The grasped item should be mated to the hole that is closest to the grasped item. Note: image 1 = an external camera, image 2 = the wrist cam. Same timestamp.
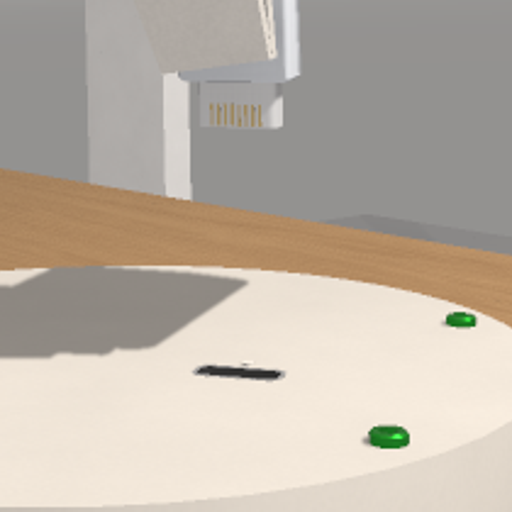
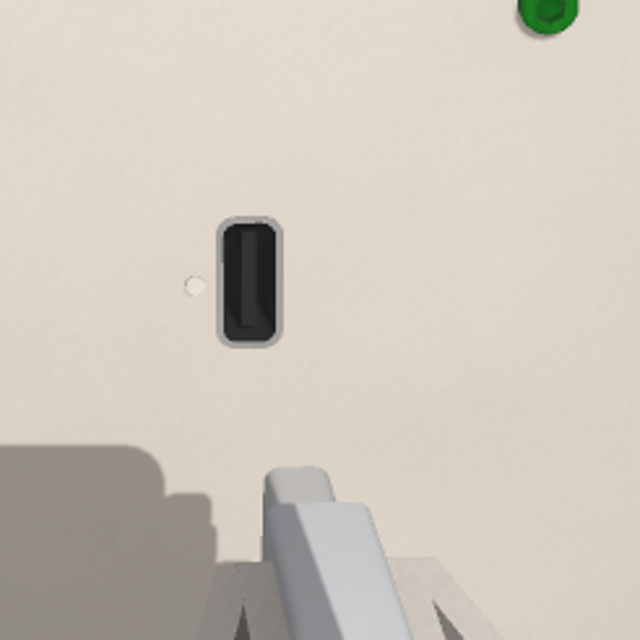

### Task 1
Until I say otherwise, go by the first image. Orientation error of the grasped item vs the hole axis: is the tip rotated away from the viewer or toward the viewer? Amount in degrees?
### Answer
away, 4 degrees
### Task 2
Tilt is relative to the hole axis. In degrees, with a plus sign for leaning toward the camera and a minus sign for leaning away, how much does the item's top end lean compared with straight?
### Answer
+4°
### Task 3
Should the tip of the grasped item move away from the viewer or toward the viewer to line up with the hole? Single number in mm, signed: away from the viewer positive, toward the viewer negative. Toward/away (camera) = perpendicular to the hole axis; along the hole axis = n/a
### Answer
0.3
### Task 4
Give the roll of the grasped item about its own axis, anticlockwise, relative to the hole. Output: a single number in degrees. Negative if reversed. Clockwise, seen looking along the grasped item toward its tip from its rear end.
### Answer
-1
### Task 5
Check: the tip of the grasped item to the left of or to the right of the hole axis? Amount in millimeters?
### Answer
right, 1.2 mm
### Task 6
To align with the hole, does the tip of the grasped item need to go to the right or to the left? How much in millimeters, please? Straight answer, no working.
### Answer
left, 1.2 mm
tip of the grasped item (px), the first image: (240, 126)
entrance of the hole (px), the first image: (238, 372)
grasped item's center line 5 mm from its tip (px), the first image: (240, 95)
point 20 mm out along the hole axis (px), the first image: (236, 249)
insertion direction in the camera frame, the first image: [0.02, 1.00, 0.02]
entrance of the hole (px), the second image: (249, 283)
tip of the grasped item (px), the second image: (293, 538)
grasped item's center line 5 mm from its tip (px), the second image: (305, 582)
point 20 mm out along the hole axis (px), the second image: (269, 401)
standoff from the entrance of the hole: 39.7 mm
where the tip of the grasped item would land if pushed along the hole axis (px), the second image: (249, 272)
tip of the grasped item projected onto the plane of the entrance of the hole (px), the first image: (246, 373)
